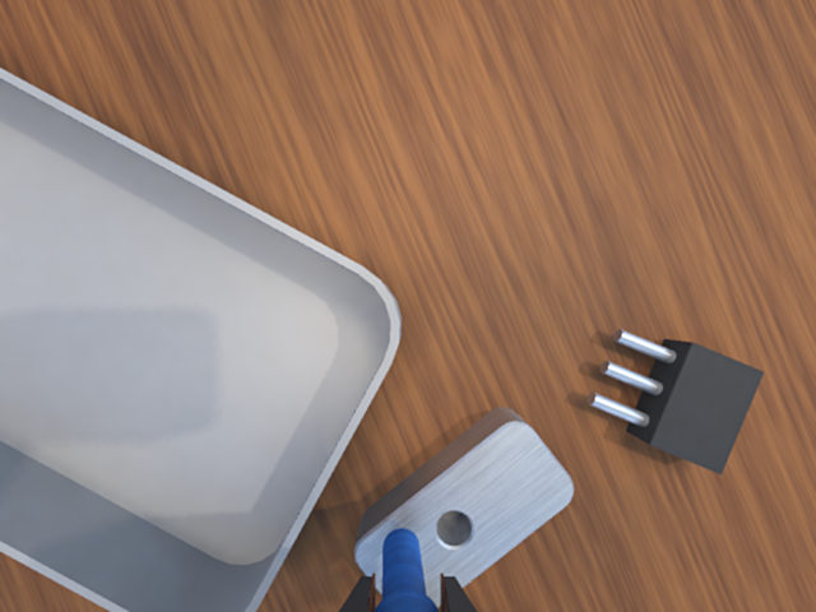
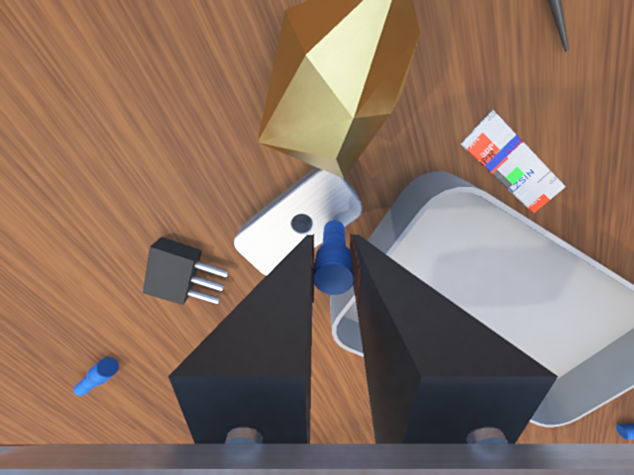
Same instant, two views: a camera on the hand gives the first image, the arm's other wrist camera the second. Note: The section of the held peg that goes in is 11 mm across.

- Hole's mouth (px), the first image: (454,530)
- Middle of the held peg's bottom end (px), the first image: (401,546)
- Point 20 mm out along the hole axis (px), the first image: (464,579)
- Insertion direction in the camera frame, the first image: [0.00, 0.00, 1.00]
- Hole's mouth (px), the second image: (301,224)
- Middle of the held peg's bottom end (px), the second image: (334,229)
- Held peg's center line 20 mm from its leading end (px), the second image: (333,250)
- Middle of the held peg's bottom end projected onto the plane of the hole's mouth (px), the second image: (333,223)
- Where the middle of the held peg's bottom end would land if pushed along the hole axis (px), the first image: (401,530)
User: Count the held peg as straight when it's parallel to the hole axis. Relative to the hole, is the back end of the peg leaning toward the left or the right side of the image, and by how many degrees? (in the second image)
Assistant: Toward the left side, 4 degrees
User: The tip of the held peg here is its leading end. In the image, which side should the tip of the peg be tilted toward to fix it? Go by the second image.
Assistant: Left
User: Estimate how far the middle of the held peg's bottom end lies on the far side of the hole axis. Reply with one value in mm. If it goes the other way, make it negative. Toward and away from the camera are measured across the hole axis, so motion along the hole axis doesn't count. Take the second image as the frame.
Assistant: -0.1
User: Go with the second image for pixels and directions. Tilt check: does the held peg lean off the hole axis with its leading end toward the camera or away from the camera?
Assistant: Toward
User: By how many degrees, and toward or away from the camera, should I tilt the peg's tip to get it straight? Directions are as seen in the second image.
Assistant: 2 degrees, away from the camera.
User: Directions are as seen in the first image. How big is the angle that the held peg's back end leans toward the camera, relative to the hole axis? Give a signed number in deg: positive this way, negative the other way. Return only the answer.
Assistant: 1
